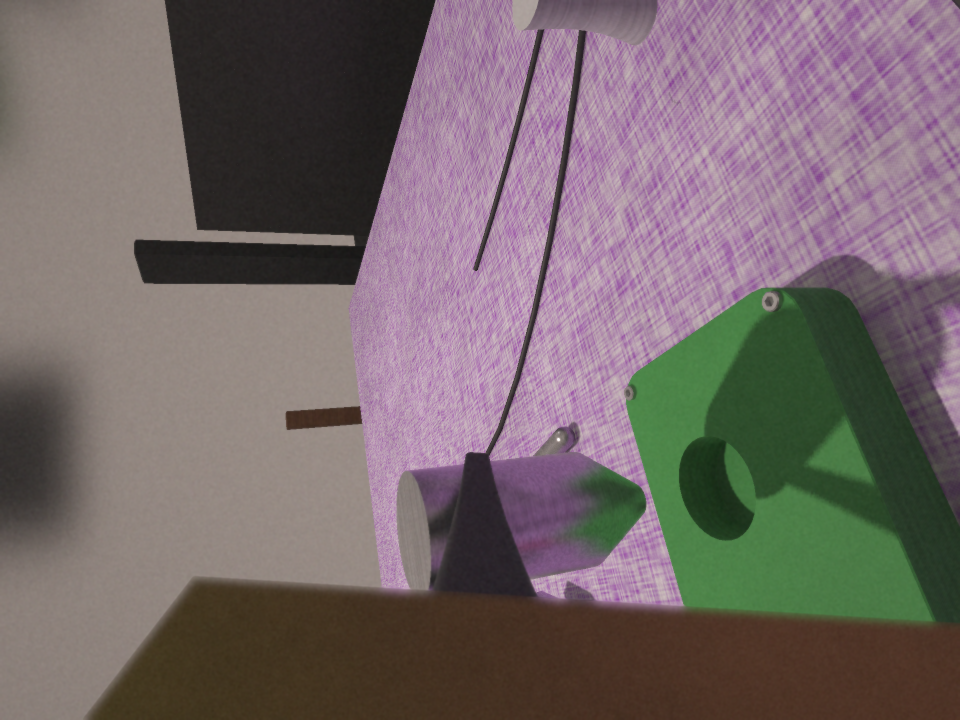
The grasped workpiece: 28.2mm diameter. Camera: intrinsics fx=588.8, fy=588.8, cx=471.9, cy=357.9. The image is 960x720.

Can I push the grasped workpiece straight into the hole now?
Yes. It's lined up and straight, so guide it straight in.
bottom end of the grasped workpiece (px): [636, 499]
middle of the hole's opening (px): [714, 487]
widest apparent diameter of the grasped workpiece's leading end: 33 px
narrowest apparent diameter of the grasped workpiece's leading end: 19 px
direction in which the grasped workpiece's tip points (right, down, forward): [0.93, -0.04, 0.36]
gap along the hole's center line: 26.0 mm
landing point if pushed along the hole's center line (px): [714, 487]
